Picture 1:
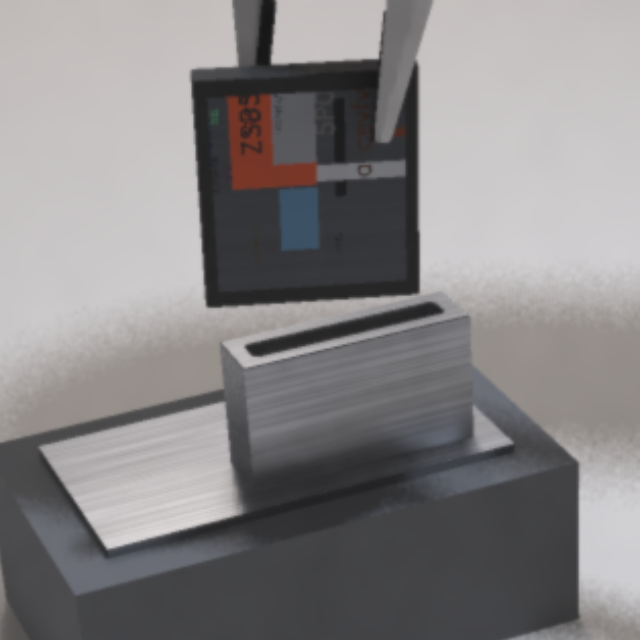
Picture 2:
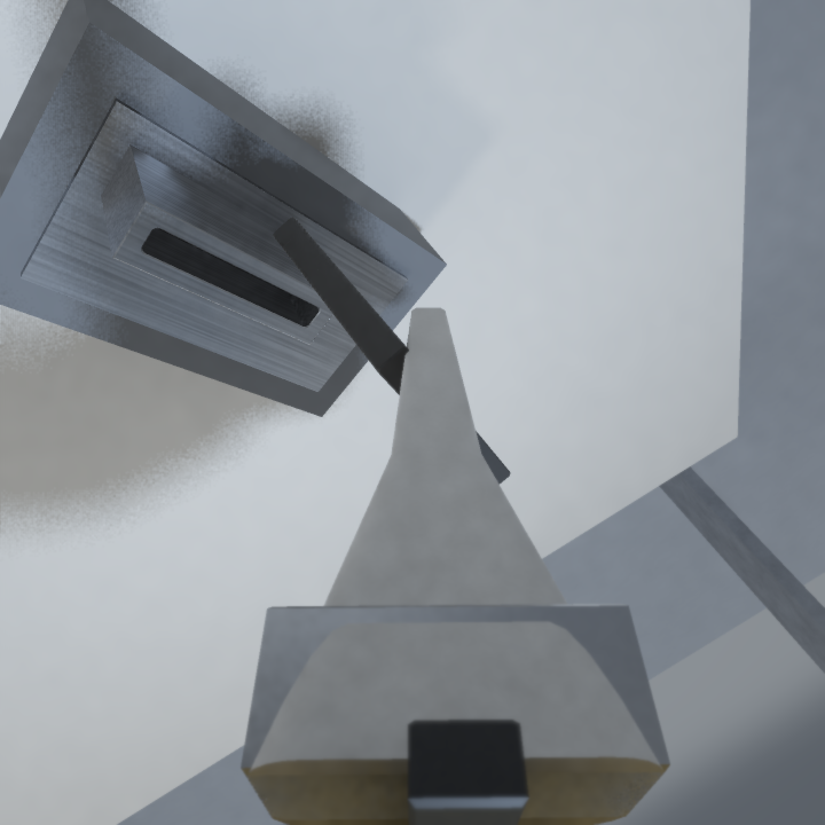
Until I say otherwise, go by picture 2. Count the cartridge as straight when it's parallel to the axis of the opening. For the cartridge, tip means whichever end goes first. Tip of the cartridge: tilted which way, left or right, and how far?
4.6° to the left
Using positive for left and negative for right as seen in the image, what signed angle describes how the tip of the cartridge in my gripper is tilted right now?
4.6°
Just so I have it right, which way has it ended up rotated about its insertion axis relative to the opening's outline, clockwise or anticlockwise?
Clockwise
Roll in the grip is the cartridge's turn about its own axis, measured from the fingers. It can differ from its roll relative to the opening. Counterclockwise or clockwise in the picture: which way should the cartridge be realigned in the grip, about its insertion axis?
clockwise
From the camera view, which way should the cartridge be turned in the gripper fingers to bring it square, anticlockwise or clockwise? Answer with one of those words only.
clockwise
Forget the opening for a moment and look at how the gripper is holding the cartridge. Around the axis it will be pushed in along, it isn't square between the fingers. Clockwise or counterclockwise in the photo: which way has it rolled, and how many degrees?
counterclockwise, 29.1 degrees
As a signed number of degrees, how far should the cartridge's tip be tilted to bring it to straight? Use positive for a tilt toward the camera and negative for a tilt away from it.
+2.8°
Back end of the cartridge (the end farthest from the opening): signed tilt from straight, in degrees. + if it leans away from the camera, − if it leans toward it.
-2.8°
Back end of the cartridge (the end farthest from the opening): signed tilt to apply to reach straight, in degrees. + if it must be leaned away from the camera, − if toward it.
2.8°
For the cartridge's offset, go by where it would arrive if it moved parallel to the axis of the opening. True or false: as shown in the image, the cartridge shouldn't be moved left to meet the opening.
False
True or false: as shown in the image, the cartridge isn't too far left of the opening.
True
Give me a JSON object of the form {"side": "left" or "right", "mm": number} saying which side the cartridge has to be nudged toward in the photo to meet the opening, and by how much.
{"side": "left", "mm": 26}
